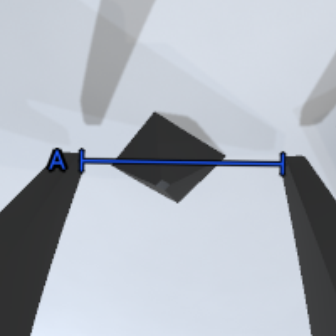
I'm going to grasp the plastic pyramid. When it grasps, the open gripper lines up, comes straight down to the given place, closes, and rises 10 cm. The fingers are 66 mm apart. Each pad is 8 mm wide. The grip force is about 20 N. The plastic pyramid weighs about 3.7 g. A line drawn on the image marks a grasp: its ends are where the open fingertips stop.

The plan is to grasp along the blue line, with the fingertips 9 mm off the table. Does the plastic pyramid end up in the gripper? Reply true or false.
false
